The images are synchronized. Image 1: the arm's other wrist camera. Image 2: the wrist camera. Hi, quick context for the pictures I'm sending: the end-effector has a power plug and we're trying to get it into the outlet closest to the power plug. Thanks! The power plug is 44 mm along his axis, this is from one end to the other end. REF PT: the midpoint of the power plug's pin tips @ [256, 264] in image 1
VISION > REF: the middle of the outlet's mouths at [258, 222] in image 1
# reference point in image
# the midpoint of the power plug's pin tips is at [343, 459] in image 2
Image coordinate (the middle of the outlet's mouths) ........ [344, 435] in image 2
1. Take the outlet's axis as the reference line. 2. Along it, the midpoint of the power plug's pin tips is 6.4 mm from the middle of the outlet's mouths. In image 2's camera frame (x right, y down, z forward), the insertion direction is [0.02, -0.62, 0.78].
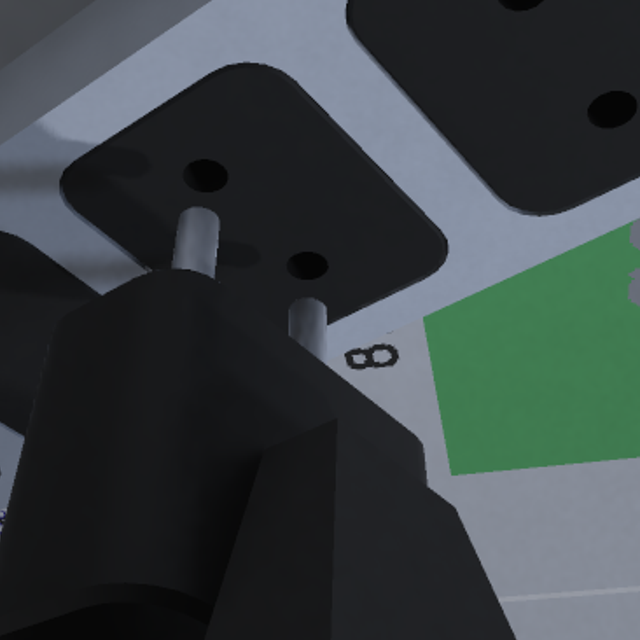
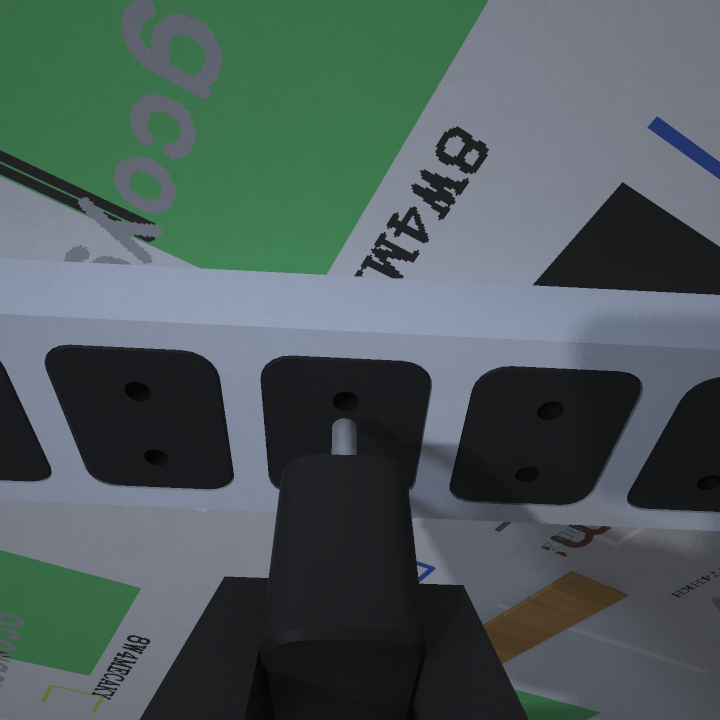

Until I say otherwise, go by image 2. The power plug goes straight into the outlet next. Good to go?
Yes. It's lined up and straight, so slide it straight in.
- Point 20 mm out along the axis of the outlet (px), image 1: [254, 367]
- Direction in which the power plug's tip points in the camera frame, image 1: [0.04, -0.64, 0.77]
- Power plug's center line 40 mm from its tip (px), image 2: [341, 679]
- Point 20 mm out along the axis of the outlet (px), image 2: [339, 518]
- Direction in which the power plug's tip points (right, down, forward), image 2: [-0.02, -0.61, 0.79]
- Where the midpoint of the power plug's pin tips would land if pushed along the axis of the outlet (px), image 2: [344, 435]
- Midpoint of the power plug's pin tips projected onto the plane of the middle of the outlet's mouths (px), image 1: [257, 222]
